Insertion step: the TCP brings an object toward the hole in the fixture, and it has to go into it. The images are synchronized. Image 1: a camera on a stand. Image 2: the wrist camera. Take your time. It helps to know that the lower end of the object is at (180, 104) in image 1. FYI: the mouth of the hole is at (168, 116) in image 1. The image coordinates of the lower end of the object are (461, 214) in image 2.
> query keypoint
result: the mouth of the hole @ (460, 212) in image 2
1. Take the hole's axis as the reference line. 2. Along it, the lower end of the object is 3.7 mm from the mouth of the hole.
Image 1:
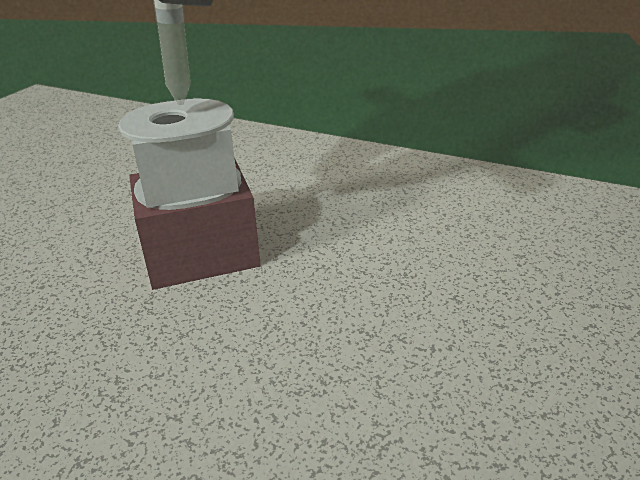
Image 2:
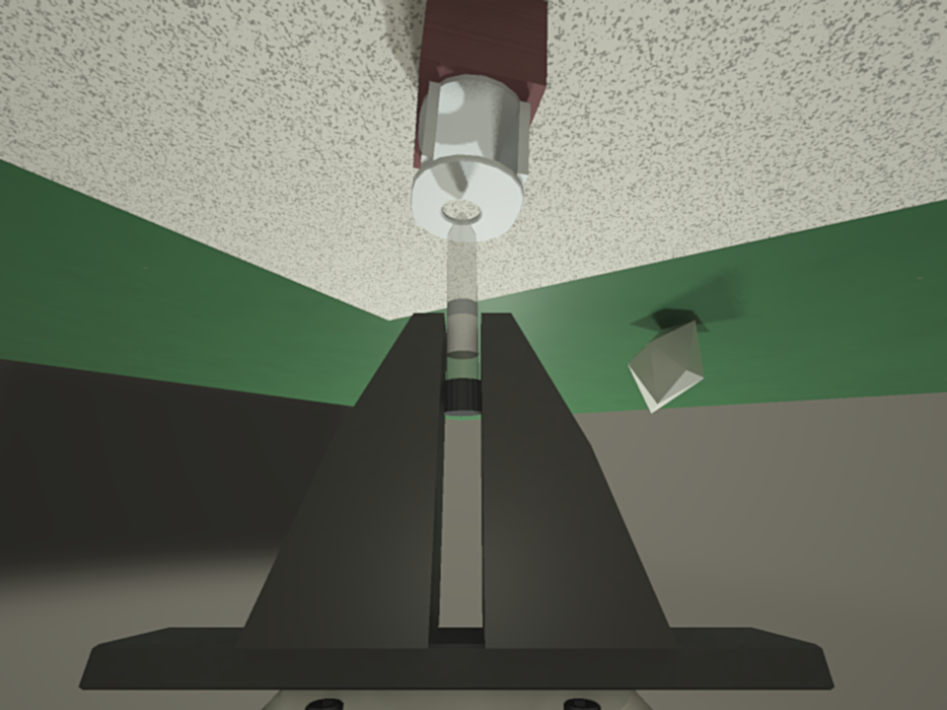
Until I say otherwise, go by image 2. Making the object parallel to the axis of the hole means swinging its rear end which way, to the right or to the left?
Left

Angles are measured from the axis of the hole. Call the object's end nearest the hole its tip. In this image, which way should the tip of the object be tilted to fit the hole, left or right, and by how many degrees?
Right, 4.1 degrees

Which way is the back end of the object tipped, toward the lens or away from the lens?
Toward the lens

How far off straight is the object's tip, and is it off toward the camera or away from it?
1.8°, away from the camera

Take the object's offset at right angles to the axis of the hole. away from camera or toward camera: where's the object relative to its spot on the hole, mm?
toward camera, 5 mm

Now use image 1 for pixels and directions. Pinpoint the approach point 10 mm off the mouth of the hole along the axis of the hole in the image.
(163, 88)

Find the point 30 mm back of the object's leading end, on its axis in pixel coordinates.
(169, 13)

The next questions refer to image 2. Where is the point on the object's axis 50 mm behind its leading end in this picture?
(462, 385)

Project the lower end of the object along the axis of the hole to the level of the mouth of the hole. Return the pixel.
(462, 202)

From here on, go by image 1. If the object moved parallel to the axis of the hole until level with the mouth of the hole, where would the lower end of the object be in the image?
(182, 114)
